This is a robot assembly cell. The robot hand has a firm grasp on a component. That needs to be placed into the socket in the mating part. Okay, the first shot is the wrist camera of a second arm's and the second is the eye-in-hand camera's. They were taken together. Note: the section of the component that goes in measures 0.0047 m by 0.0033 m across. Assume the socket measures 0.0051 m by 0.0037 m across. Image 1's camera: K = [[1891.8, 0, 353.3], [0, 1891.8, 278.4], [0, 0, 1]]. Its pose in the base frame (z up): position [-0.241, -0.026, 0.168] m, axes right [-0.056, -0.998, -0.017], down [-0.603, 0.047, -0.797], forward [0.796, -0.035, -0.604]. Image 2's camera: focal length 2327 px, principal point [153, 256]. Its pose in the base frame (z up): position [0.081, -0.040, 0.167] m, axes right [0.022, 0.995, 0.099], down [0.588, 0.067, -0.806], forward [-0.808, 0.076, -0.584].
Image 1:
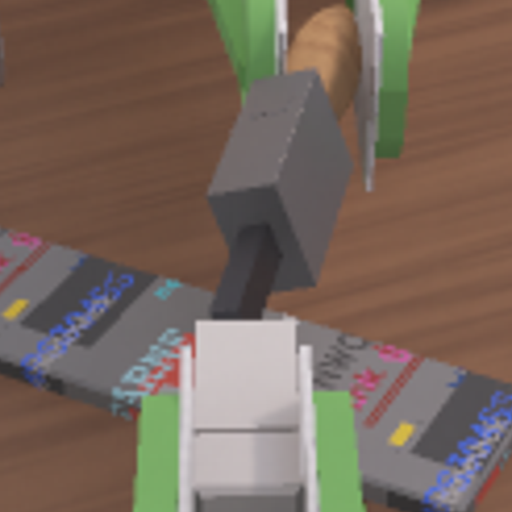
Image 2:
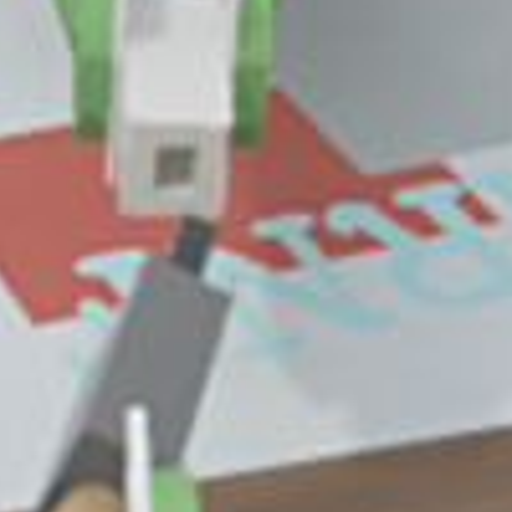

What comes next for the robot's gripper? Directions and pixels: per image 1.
Tilt the component's back end 13° left, pivoting on its tip. Twist it 19° counterclockwise, as seen from its back end. Move the component 1.5 mm right and 2.1 mm toward the camera. Then push it straight in.
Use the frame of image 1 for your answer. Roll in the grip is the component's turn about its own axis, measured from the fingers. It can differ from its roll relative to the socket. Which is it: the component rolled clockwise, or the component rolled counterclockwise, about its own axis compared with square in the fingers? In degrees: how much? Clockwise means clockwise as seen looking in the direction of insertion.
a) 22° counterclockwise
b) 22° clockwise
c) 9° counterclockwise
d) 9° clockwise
b
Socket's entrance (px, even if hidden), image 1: [246, 361]
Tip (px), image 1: [230, 328]
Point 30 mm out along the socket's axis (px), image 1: [242, 188]
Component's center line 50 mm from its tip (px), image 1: [321, 73]
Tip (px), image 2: [193, 237]
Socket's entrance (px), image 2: [175, 169]
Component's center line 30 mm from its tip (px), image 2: [120, 442]
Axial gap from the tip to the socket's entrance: 7.8 mm
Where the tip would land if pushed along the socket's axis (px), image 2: [190, 188]
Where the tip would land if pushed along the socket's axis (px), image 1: [231, 377]
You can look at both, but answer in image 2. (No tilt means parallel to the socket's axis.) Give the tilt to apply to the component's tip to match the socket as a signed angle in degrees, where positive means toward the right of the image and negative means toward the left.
-13°
